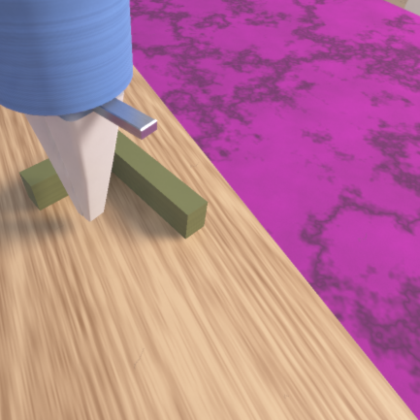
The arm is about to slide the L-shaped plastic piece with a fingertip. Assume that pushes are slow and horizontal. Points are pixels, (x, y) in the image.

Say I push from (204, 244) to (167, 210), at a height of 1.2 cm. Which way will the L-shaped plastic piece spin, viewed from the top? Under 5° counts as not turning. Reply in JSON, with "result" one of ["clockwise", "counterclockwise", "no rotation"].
{"result": "no rotation"}
